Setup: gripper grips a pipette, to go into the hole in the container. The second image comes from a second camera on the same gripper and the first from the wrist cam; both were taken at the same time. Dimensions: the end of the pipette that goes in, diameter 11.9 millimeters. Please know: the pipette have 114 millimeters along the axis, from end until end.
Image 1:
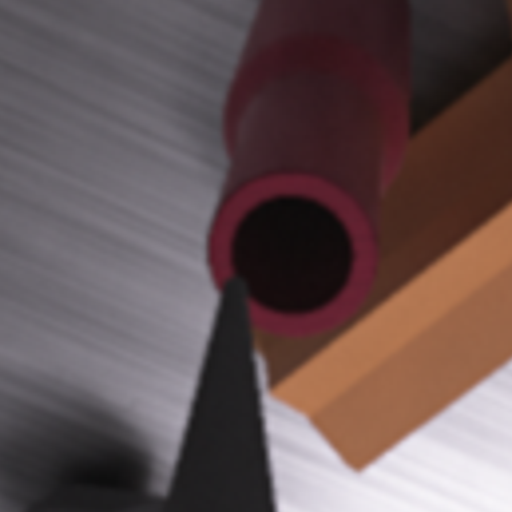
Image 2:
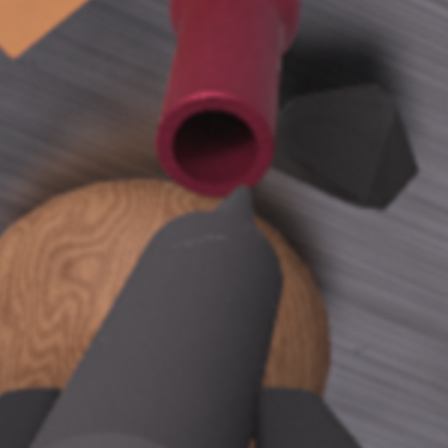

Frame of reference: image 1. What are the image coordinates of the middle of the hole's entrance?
(292, 255)
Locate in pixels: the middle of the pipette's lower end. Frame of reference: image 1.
(234, 286)
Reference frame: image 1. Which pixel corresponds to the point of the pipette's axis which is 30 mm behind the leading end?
(223, 474)
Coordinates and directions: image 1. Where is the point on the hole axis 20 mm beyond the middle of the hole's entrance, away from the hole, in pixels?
(280, 317)
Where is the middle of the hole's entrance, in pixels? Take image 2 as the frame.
(214, 147)
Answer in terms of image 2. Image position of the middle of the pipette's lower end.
(243, 193)
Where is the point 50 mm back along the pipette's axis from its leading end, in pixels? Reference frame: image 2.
(205, 293)
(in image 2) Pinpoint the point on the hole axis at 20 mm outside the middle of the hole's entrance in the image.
(205, 211)
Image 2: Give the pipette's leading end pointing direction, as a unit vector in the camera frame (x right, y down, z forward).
[0.03, -0.22, 0.98]
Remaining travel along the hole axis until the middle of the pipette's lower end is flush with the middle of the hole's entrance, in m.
0.0131 m
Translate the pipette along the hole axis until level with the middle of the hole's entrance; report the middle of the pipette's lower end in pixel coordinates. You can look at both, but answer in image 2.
(247, 152)
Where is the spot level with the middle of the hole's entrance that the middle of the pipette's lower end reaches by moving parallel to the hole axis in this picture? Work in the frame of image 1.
(244, 247)
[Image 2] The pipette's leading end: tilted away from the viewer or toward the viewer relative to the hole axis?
Away
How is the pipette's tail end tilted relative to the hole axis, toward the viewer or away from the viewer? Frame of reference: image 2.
Toward
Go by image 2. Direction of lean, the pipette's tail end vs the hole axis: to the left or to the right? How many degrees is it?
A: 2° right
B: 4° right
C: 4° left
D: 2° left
C
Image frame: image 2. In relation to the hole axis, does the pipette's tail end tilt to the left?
Yes
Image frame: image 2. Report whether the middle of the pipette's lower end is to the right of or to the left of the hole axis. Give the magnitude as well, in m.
Right, 0.0051 m
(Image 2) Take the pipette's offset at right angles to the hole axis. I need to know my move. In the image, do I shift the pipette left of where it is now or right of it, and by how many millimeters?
Left of it, 5.1 mm
